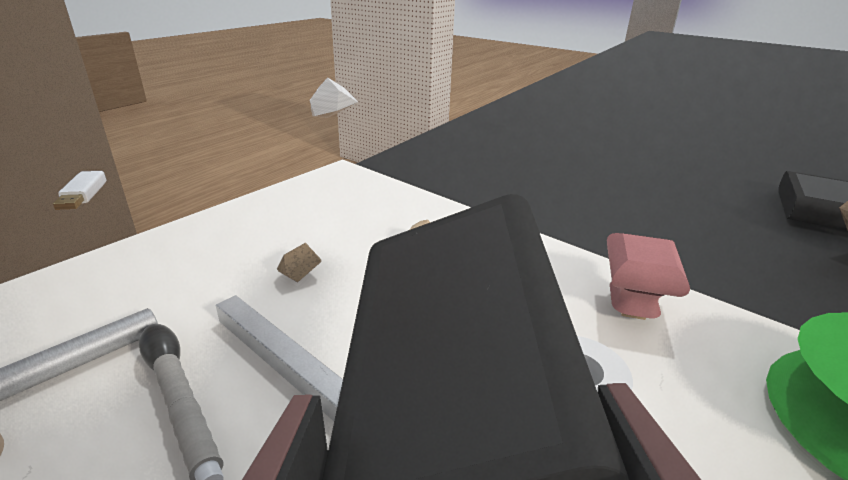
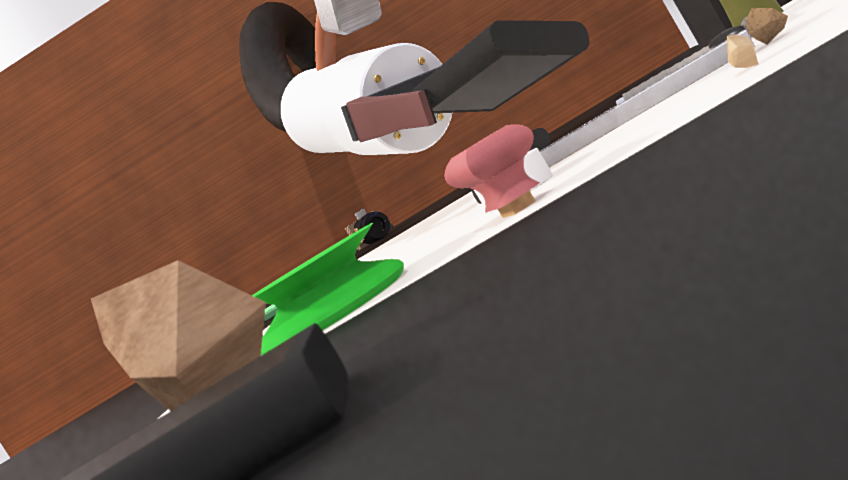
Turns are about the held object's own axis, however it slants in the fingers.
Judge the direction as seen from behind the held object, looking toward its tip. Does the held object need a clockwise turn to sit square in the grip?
yes
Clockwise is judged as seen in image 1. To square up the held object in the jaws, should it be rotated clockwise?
yes
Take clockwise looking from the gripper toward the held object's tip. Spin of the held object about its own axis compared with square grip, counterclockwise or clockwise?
counterclockwise
